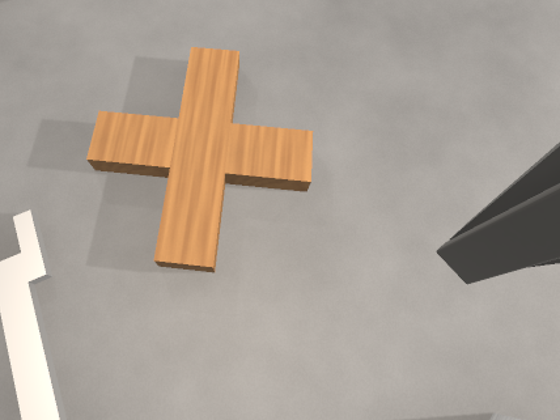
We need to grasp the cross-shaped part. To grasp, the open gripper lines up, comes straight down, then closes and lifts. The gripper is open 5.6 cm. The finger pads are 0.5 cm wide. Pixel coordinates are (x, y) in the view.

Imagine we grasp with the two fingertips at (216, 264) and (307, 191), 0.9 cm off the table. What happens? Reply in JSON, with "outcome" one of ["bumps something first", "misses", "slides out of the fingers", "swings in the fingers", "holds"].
{"outcome": "bumps something first"}
